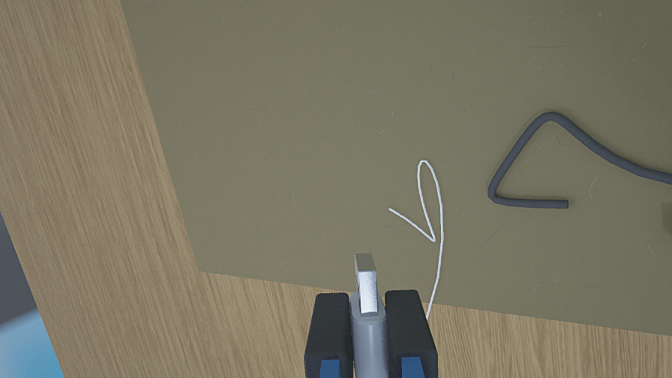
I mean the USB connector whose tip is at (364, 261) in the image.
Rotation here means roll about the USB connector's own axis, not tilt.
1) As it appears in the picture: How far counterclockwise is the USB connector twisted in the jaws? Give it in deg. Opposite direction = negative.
4

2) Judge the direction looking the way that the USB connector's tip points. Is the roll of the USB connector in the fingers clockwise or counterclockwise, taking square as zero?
Clockwise
